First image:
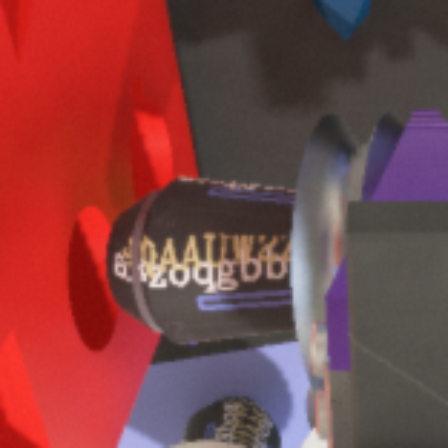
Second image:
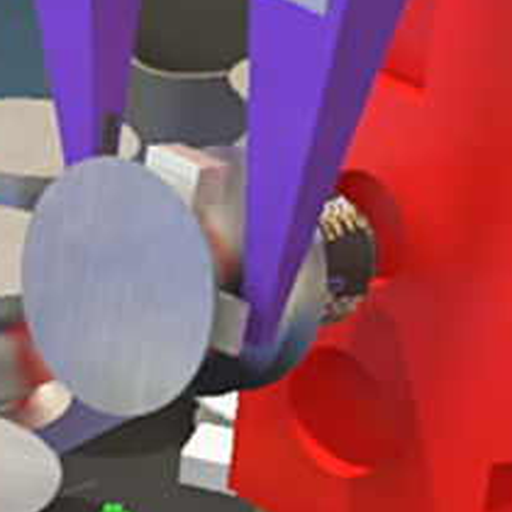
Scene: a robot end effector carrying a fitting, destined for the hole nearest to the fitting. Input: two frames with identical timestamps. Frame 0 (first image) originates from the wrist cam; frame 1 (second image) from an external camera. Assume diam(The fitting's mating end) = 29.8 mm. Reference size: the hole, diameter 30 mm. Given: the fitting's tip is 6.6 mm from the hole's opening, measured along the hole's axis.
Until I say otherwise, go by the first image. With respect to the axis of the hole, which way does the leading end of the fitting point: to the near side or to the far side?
far side
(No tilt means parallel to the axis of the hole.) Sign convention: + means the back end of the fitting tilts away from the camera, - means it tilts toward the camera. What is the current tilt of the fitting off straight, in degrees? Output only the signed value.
-10
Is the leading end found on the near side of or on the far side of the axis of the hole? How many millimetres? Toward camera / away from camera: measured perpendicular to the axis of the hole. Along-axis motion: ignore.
3.0 mm to the far side
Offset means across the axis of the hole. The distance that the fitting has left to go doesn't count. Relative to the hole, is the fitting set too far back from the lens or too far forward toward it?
Too far back from the lens, 3.0 mm.
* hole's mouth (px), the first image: (95, 279)
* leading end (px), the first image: (131, 260)
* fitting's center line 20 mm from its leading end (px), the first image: (221, 260)
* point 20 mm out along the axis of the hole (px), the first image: (191, 274)
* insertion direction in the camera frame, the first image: [-1.00, 0.05, 0.04]
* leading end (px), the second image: (344, 252)
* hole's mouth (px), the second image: (360, 227)
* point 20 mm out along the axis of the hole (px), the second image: (305, 246)
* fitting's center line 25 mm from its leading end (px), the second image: (281, 261)
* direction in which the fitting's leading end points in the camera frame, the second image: [0.61, -0.13, 0.78]
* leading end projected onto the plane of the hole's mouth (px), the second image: (362, 246)
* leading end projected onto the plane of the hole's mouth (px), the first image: (99, 262)
